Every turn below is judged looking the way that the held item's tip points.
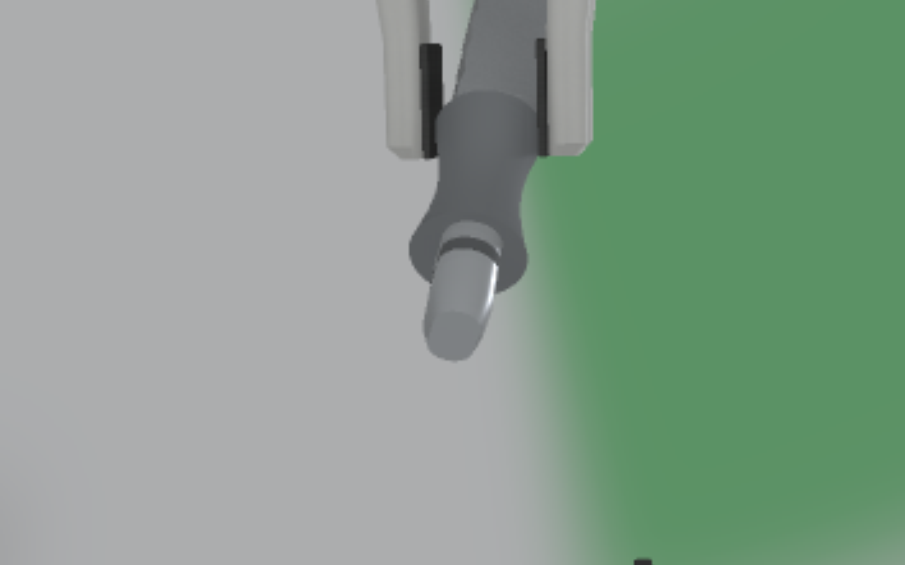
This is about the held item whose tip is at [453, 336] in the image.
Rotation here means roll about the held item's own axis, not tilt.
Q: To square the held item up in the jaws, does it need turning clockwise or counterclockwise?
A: clockwise
